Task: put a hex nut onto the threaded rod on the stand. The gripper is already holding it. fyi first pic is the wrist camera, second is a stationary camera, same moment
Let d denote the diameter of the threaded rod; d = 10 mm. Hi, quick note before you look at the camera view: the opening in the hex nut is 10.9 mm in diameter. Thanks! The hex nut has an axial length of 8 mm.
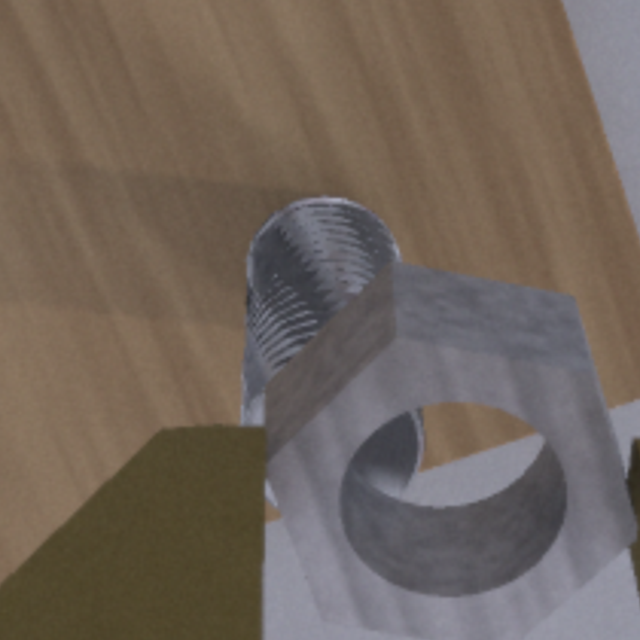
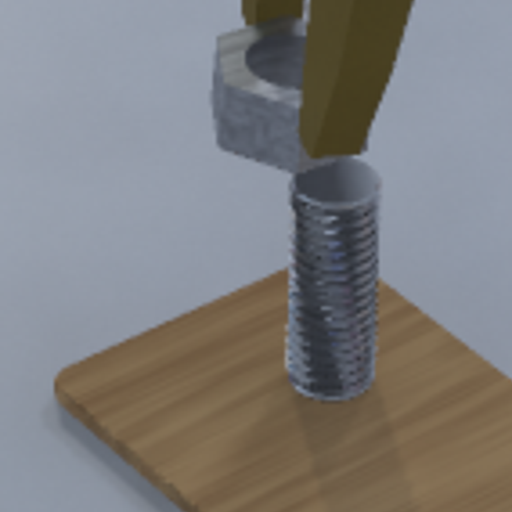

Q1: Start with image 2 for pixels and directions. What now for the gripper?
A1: Tilt the hex nut's tail end 4 degrees left, pivoting on its leading end. Move the hex nut 5.2 mm right and 4.0 mm toward the camera. Then push it straight on.

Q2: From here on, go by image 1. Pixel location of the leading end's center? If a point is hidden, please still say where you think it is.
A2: [443, 415]

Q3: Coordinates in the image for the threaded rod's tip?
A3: [333, 448]

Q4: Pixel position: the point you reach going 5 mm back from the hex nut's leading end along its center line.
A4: [448, 464]

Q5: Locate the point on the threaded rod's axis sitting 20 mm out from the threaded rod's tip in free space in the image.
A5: [342, 637]

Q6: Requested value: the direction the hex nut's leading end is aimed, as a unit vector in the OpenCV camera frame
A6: [0.02, -0.51, 0.86]

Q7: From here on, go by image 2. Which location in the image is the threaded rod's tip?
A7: [335, 179]

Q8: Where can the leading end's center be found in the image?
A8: [288, 127]

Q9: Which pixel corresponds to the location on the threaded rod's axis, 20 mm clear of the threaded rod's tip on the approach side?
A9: [339, 24]

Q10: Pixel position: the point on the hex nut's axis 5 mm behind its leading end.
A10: [292, 88]

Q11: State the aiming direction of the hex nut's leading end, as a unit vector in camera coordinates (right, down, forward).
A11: [-0.09, 0.83, 0.54]

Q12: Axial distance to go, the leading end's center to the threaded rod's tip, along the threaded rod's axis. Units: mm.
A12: 3.9 mm

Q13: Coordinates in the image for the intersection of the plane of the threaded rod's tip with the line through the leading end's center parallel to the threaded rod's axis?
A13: [287, 157]

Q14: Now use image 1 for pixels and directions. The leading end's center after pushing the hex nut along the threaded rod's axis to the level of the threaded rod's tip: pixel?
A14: [438, 384]

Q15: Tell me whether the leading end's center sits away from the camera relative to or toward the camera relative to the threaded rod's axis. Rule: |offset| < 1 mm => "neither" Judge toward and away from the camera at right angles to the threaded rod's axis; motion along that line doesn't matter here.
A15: toward
